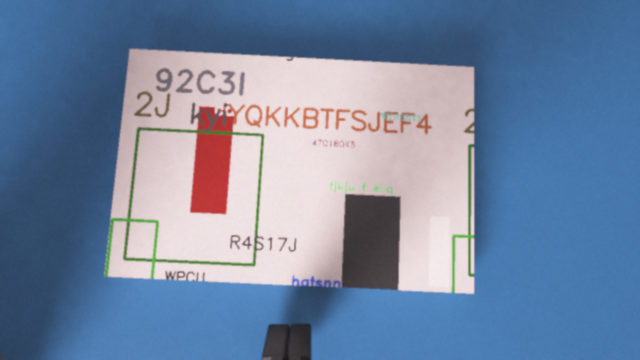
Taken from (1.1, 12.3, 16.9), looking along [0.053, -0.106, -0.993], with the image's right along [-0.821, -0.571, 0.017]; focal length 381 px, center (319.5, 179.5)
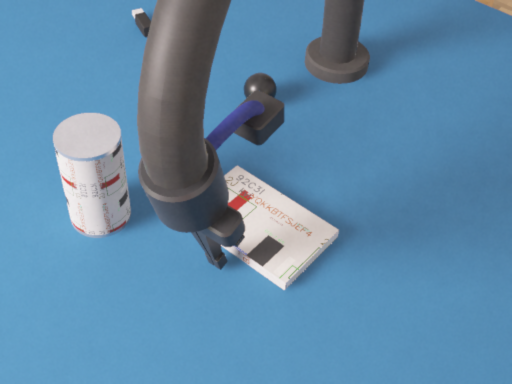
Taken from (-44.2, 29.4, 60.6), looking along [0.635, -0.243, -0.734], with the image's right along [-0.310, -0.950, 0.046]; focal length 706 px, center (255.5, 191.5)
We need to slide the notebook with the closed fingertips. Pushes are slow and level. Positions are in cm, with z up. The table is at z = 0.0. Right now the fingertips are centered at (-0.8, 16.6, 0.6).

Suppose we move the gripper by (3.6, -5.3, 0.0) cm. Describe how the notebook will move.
It slides along with almost no turn.

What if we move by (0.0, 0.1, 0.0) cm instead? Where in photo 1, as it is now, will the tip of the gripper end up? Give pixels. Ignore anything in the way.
(289, 340)

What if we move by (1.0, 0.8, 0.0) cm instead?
(258, 339)
